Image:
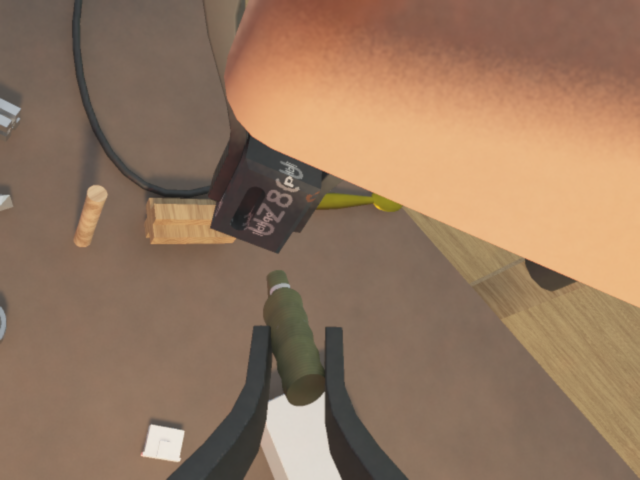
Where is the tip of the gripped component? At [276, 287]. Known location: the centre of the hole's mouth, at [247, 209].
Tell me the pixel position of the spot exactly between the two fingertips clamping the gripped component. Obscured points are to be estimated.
[298, 339]

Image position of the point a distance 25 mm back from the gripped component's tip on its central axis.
[303, 381]

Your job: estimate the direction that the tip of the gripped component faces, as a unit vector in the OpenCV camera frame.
[-0.28, -0.78, 0.56]

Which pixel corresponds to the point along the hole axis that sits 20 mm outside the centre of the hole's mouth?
[237, 261]

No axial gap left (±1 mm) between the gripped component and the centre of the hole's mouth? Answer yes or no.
No

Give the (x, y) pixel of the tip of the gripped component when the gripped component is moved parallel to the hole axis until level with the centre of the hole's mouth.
[283, 222]

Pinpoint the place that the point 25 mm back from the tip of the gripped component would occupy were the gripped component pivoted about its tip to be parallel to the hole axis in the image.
[266, 375]

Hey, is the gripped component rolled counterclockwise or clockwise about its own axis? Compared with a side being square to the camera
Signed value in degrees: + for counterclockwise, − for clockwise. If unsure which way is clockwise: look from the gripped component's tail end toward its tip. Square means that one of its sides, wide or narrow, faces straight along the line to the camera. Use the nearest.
-7

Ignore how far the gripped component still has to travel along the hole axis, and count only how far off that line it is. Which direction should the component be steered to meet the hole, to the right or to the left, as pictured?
It should be steered to the left.

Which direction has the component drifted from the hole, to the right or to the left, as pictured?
It has drifted to the right.

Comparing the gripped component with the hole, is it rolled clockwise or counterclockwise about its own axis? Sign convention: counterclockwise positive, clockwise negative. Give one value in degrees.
26

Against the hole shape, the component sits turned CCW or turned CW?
CCW

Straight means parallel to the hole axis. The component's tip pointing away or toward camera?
toward

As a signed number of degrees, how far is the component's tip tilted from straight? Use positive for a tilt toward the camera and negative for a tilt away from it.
+8°

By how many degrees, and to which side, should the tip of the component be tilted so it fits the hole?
20° to the right

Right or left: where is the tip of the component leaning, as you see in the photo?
left

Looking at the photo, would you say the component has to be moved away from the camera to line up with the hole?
No

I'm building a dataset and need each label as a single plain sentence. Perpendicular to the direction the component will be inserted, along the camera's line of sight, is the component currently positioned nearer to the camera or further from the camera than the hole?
It is positioned further from the camera.

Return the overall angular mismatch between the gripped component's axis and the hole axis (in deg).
21°
